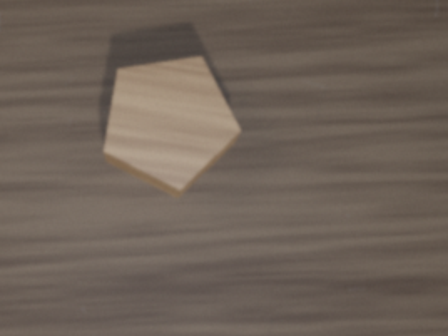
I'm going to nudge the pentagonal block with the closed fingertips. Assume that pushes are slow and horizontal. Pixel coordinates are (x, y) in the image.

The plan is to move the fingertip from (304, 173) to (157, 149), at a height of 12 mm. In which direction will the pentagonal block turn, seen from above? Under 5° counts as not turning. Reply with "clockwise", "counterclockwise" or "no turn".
clockwise
